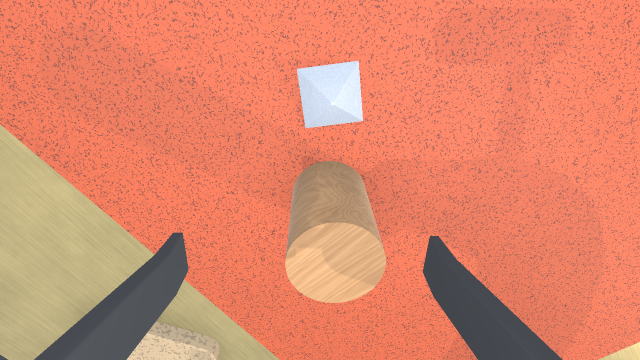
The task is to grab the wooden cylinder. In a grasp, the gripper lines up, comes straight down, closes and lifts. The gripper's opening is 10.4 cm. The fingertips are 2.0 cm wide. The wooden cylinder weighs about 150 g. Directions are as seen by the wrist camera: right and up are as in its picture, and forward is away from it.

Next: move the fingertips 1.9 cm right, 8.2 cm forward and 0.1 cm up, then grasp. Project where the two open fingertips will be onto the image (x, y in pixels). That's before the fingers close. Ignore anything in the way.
(262, 225) and (417, 227)

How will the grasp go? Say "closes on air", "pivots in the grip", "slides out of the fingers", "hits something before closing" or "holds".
holds

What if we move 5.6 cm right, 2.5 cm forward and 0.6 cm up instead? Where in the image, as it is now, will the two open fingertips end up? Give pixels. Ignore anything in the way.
(317, 229) and (522, 232)

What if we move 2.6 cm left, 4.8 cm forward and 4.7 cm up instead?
(172, 152) and (355, 155)

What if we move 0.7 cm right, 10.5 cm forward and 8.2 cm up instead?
(250, 110) and (392, 113)

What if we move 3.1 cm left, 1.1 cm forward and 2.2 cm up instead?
(127, 199) and (353, 203)

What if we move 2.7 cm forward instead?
(206, 240) and (410, 243)

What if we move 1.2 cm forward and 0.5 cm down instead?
(195, 257) and (418, 259)

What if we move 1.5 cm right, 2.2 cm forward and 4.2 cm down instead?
(232, 329) and (442, 330)

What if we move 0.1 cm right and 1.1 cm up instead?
(187, 225) and (427, 229)
